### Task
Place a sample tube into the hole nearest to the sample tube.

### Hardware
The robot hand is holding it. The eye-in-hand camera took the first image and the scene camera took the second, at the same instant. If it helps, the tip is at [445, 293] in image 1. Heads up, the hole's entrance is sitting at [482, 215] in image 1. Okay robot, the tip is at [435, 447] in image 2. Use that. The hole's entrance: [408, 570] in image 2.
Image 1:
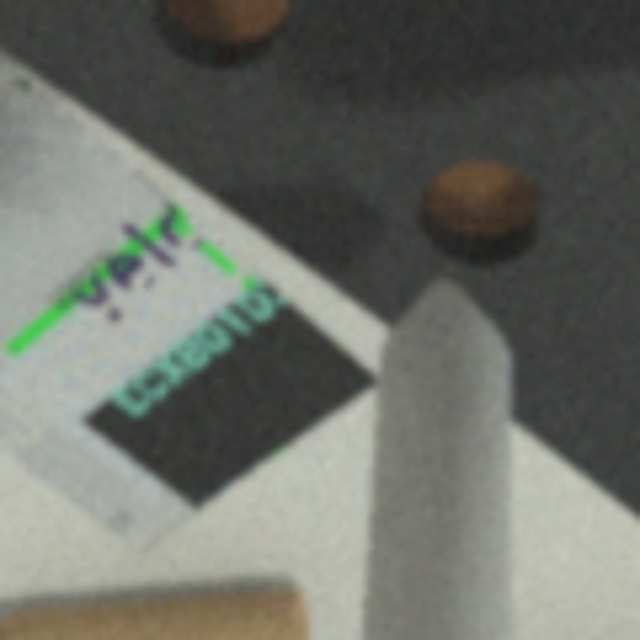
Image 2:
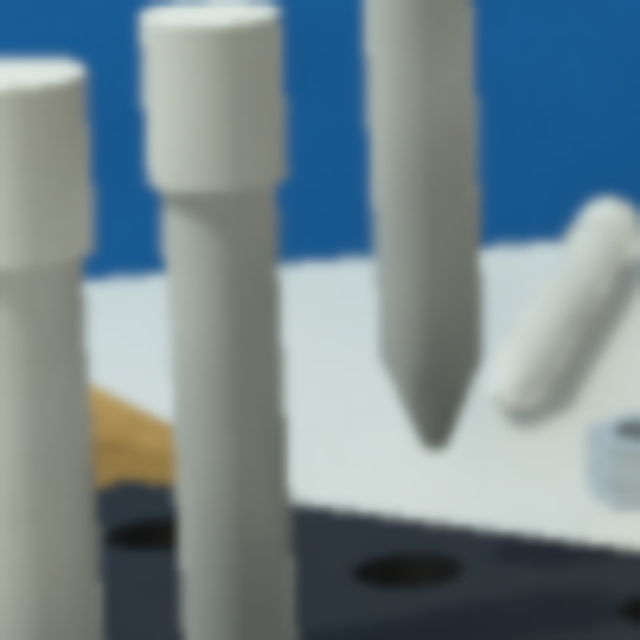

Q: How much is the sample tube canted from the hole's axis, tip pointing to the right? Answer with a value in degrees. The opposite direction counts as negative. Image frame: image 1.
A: 0

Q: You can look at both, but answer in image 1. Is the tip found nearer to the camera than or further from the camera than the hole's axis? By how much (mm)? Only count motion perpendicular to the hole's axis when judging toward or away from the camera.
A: Nearer, 0.3 mm
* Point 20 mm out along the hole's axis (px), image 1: [483, 379]
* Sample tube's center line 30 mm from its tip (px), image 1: [438, 590]
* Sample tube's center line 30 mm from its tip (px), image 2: [421, 97]
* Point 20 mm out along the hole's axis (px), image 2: [399, 341]
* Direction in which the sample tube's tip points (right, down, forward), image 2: [0.03, 0.98, 0.19]
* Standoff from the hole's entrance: 10.6 mm
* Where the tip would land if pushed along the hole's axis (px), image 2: [440, 568]
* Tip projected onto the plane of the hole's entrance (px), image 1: [447, 211]

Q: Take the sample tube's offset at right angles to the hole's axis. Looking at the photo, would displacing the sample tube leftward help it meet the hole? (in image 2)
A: Yes

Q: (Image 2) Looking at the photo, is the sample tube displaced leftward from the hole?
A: No
